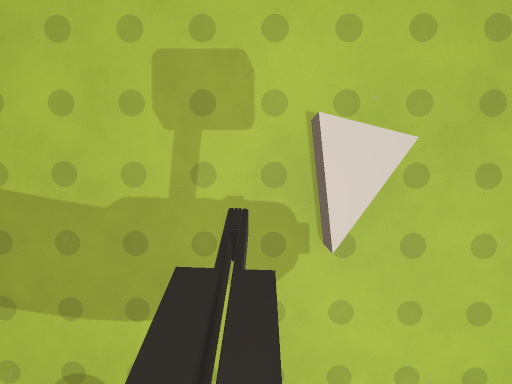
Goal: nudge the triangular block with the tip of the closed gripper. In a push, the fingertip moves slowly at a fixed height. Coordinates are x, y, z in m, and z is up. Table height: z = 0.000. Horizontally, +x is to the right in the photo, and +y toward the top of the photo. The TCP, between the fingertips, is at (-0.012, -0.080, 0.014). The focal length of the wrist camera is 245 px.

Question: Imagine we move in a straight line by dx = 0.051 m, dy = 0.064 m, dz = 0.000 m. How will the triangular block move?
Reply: It slides, and turns clockwise by about 25° (seen from above).

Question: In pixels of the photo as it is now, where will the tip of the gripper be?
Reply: (340, 97)

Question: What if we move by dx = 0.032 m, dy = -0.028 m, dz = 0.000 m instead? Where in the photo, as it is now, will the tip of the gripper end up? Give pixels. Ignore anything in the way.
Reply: (299, 276)

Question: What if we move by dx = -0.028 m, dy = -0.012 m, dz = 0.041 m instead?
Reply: (149, 278)

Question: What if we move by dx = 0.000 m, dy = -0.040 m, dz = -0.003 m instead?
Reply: (239, 294)

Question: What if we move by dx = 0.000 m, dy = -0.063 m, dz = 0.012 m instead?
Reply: (236, 356)

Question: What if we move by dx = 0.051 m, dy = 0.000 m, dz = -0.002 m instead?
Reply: (336, 222)
